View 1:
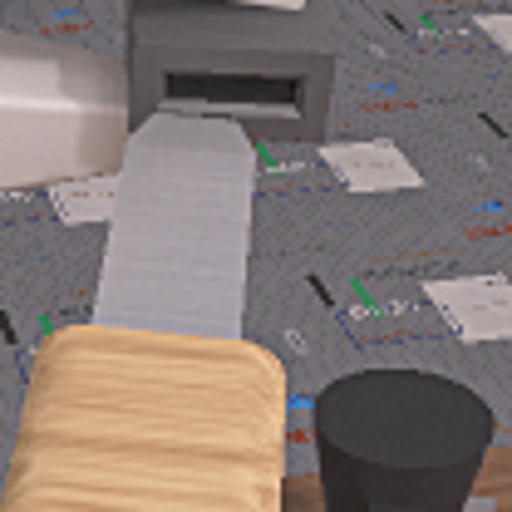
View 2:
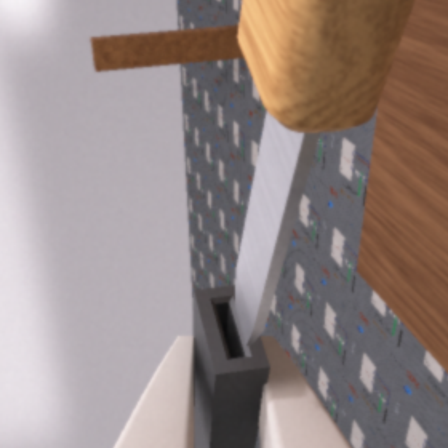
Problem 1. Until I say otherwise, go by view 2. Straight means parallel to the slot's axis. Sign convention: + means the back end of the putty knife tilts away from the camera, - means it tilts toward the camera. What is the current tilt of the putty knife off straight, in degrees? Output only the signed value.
-5
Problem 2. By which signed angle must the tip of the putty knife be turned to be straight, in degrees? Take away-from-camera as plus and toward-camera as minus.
-5°
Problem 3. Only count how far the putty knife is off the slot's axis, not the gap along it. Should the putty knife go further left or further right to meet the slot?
left
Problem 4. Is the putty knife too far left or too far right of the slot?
right
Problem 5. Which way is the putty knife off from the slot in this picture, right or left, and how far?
Right, 2.5 mm
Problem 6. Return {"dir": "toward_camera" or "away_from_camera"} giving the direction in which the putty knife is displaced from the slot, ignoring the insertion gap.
{"dir": "toward_camera"}
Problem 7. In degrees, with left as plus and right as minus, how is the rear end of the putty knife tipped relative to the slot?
-4°
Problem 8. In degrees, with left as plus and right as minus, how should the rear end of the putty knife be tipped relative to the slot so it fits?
+4°
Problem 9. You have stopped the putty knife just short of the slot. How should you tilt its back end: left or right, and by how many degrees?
Left, 4°
